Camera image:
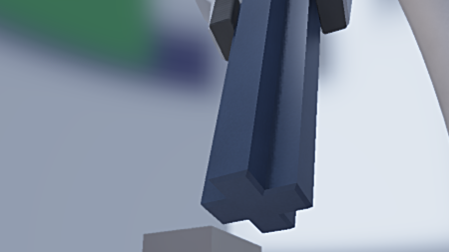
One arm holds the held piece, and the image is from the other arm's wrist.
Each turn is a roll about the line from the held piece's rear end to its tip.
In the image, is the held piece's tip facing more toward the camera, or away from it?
toward
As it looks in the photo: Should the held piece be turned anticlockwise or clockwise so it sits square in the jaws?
clockwise
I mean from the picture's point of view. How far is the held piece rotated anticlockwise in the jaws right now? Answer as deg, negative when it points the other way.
7.7
